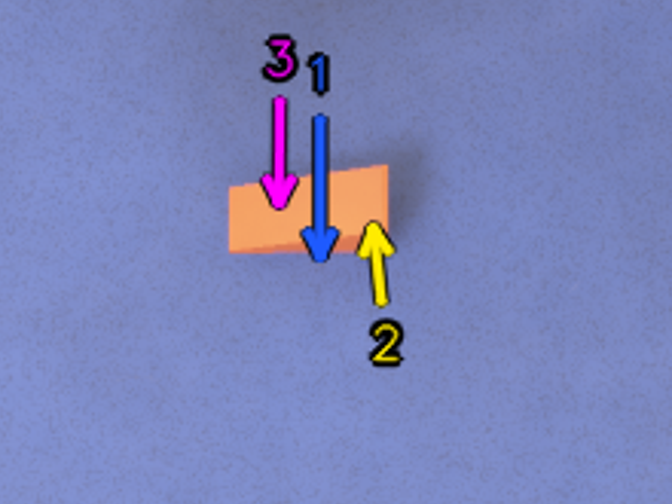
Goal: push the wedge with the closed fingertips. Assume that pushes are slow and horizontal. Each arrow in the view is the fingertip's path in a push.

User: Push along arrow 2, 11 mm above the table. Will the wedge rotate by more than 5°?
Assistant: Yes.
